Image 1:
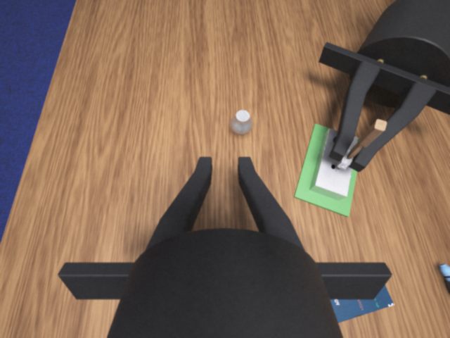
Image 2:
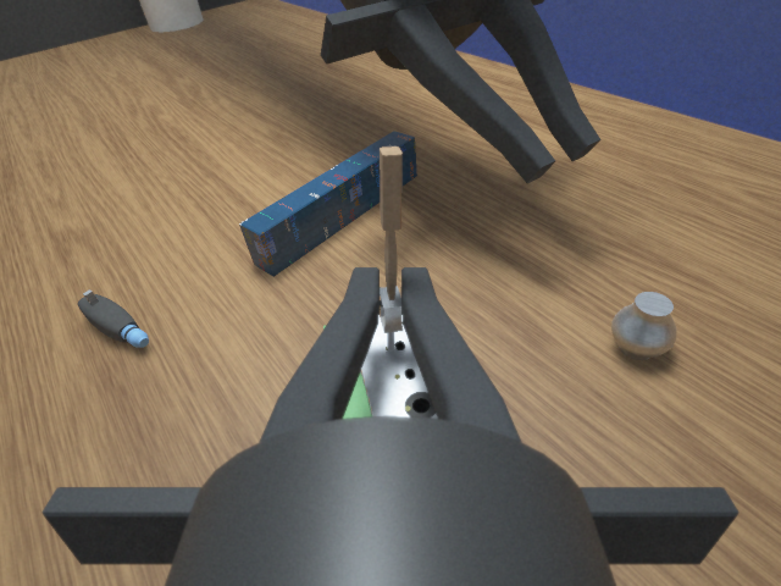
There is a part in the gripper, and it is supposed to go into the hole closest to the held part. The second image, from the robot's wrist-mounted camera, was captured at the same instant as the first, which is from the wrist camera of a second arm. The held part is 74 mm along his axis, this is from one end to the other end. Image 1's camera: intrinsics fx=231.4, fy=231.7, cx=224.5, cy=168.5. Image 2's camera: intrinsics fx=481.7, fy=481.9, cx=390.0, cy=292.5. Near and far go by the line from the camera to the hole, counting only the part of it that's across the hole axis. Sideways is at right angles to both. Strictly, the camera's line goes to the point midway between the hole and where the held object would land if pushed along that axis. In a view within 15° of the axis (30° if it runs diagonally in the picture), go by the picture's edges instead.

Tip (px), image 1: [338, 166]
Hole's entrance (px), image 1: [333, 166]
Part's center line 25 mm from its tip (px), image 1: [348, 156]
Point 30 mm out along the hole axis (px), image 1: [350, 151]
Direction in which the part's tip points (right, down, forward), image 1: [0.12, 0.32, 0.94]
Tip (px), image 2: [390, 348]
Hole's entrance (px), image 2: [400, 345]
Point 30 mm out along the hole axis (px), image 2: [393, 286]
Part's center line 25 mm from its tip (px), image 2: [390, 293]
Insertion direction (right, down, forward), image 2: [0.09, 0.73, 0.68]
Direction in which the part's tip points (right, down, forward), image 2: [0.00, 0.81, 0.58]
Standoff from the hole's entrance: 0.9 mm
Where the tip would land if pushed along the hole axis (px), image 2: [390, 350]
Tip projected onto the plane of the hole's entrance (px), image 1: [337, 167]
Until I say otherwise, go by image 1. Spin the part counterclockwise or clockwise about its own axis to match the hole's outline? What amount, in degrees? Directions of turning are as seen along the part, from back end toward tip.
Unclear from this view: somewhere between 23 degrees clockwise and 11 degrees counterclockwise. A closer look or another angle would help.
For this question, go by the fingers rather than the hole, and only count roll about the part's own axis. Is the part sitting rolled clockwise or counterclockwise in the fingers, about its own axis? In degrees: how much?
Unclear from this view: somewhere between 7 degrees clockwise and 26 degrees counterclockwise. A closer look or another angle would help.
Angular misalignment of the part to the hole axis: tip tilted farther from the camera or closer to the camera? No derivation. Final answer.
Farther
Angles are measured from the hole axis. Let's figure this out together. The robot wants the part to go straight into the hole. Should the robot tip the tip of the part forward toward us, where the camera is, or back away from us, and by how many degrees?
Forward toward us, 9 degrees.
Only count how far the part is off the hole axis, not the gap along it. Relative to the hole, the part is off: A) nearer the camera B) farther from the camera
B
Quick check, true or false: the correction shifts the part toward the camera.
True
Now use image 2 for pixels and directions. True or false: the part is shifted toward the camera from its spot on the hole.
True
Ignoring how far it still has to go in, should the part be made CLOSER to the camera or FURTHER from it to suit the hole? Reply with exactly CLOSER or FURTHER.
FURTHER
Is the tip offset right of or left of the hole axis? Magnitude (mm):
3.6 mm left
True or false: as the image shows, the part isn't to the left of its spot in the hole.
False
